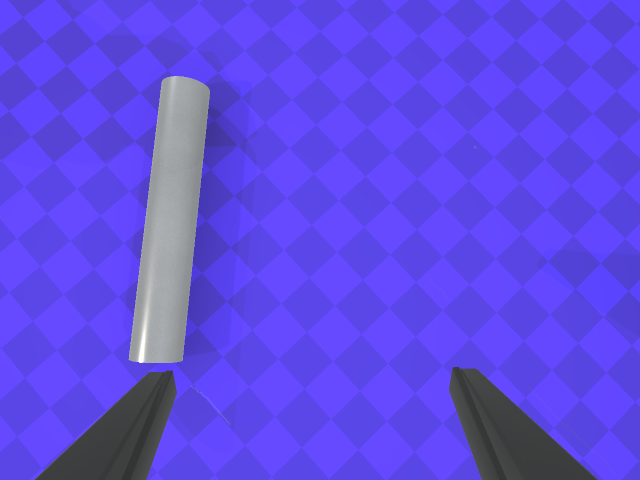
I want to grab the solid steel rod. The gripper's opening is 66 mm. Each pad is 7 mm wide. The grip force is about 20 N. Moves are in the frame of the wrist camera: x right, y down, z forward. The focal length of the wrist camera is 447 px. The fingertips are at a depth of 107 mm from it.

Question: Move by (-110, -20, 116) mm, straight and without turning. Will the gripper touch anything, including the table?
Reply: Yes.

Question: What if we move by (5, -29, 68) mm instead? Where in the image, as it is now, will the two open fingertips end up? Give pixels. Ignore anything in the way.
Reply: (245, 253) and (413, 252)

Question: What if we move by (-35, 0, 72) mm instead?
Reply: (146, 324) and (311, 322)

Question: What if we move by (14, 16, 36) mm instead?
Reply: (255, 394) and (460, 392)

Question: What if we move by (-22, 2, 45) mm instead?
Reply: (154, 344) and (348, 342)

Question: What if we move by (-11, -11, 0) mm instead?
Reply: (128, 334) and (403, 331)

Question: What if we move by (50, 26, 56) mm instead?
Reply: (363, 404) and (543, 402)

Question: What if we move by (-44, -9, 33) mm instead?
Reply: (70, 319) and (280, 317)
